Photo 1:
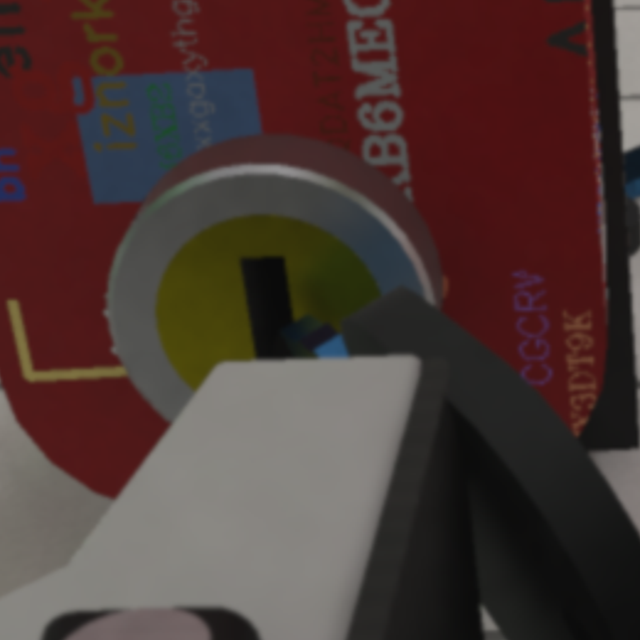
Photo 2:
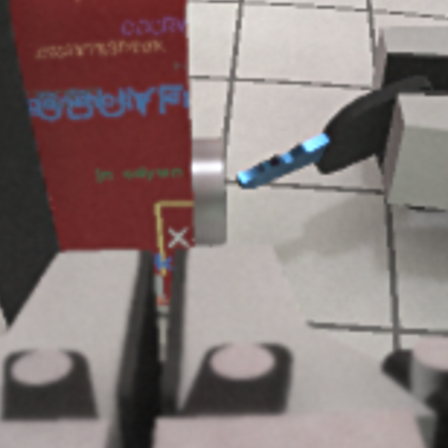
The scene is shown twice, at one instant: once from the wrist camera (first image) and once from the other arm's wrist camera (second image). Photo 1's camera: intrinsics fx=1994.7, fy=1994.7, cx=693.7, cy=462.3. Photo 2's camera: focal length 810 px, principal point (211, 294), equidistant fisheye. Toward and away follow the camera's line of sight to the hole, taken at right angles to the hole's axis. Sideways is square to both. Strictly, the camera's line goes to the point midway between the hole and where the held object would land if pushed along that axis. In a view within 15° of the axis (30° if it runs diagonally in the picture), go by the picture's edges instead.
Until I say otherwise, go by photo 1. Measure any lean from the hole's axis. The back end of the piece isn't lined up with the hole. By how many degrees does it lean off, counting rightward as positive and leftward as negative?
+25°

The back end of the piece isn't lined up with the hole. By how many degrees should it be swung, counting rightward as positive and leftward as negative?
-25°

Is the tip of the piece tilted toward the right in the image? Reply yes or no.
no

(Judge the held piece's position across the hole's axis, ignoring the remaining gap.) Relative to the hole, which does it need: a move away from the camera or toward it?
away

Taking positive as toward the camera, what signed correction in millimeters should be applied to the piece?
-1.0 mm

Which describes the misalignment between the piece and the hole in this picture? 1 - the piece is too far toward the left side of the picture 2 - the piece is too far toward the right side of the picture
2

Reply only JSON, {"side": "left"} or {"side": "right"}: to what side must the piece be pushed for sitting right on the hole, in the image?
{"side": "left"}

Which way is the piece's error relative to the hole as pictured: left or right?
Right

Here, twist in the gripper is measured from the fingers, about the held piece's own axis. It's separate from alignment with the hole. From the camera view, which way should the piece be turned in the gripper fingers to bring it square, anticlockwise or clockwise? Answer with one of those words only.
clockwise

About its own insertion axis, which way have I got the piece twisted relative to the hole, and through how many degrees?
Counterclockwise, through 19 degrees.

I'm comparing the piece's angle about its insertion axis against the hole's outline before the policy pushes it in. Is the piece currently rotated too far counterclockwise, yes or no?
Yes.

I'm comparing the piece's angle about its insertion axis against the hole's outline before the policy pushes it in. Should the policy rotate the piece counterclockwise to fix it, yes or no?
No.

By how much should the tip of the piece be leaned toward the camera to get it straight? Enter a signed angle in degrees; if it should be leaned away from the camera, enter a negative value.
13°

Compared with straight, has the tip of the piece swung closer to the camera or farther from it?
farther

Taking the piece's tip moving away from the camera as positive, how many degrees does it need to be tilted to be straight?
-13°
